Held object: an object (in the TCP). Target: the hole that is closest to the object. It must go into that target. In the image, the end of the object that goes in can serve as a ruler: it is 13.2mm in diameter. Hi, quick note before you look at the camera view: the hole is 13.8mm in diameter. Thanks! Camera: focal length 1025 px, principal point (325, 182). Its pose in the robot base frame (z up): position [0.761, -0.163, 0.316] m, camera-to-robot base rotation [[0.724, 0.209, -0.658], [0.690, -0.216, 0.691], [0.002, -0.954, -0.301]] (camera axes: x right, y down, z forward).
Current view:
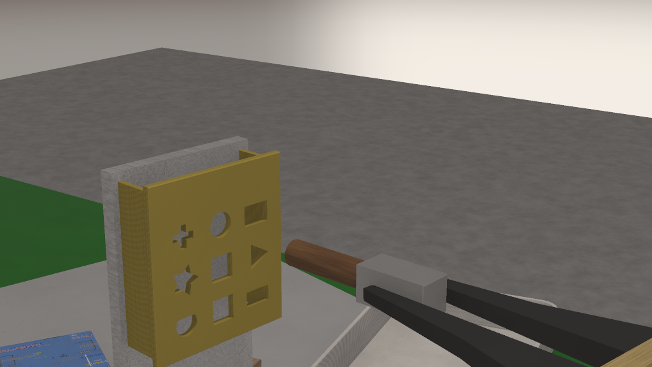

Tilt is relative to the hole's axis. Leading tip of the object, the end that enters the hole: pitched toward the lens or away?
Toward the lens
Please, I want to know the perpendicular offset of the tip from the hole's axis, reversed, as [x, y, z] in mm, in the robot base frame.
[0.0, -0.8, 1.0]
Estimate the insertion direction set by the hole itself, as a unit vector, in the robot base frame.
[-1.00, 0.00, 0.00]
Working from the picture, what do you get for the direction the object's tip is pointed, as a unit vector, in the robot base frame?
[-1.00, -0.04, 0.00]
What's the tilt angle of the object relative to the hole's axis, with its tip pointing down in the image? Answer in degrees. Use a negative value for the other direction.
+1
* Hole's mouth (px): (220, 225)
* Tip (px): (294, 252)
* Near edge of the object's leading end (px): (285, 249)
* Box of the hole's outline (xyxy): [210, 211, 230, 238]
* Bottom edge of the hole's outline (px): (216, 237)
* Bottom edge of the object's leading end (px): (289, 265)
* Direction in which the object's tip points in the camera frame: [-0.75, -0.20, 0.63]
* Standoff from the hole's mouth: 52.2 mm
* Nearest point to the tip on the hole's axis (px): (293, 251)
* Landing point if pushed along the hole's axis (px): (222, 226)
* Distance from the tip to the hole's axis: 1.3 mm
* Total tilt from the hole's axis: 2°
